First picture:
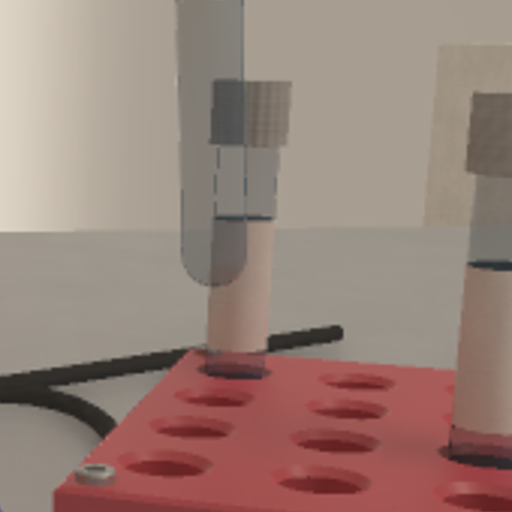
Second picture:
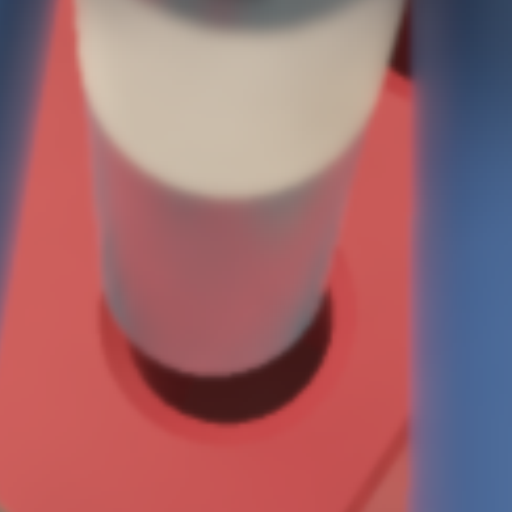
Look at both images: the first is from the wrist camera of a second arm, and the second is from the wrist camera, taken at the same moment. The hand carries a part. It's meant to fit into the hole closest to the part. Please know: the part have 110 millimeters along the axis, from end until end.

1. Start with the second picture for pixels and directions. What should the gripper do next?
Swing the part's top 5° to the left, pivoting on its tip. Shift the part 0.5 mm to the left and 1.7 mm toward the top of the picture. Then push it straight in.
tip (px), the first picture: x=215, y=286
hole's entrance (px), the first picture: x=215, y=396
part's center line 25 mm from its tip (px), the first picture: x=212, y=157
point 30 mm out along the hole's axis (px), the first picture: x=223, y=246
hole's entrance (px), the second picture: x=227, y=313
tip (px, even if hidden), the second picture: x=212, y=277
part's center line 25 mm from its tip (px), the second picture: x=220, y=188
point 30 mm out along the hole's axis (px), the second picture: x=193, y=218
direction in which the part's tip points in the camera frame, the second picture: [-0.08, 0.35, 0.93]
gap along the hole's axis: 21.9 mm
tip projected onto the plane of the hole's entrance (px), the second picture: x=235, y=341
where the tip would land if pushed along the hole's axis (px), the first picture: x=208, y=395
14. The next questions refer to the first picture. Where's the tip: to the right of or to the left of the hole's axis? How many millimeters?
left, 1.2 mm
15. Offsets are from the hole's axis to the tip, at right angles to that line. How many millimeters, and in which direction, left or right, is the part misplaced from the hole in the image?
1.2 mm, left
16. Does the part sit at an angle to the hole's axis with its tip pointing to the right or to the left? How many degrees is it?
right, 4°
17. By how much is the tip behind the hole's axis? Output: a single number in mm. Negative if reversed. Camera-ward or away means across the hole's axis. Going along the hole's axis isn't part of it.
+1.4
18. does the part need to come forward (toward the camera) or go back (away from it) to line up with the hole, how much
forward, 1.4 mm
